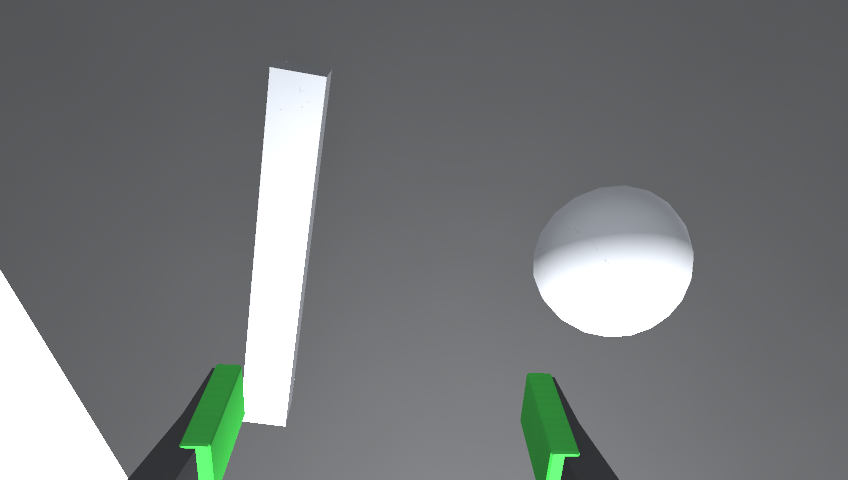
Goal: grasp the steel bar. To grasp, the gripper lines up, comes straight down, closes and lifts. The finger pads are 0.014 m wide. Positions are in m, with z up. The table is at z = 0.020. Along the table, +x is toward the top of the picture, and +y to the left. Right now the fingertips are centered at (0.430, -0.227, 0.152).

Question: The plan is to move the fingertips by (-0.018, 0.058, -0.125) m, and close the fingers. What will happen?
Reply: It's held firmly, and lifts cleanly.

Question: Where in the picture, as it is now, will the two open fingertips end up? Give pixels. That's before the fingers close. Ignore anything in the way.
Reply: (183, 258) and (350, 264)

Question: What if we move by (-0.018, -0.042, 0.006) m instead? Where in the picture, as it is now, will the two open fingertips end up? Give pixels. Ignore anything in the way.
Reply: (399, 456) and (671, 462)

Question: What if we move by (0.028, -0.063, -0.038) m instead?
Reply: (466, 236) and (705, 245)

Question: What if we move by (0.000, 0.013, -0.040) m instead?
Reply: (232, 315) and (464, 323)

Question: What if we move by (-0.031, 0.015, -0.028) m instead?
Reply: (227, 416) and (458, 422)
